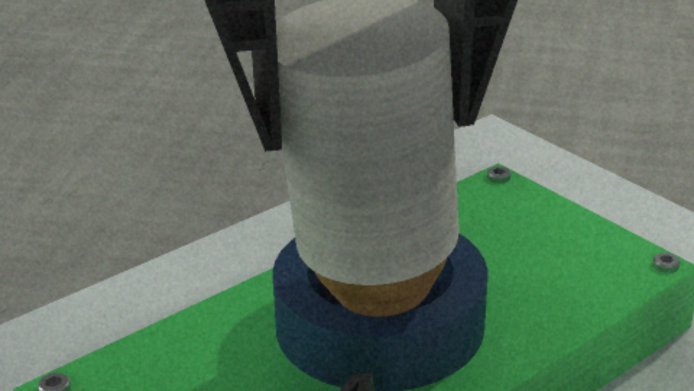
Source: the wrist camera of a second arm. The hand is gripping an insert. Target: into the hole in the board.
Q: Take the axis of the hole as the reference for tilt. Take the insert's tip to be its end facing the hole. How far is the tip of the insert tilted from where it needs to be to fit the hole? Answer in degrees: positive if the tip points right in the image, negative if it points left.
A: +5°
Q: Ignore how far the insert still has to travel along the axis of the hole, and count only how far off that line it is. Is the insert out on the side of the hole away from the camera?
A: No
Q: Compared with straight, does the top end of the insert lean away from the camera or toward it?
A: toward
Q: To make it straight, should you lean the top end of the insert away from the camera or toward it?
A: away
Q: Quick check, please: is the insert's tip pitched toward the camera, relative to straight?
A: No
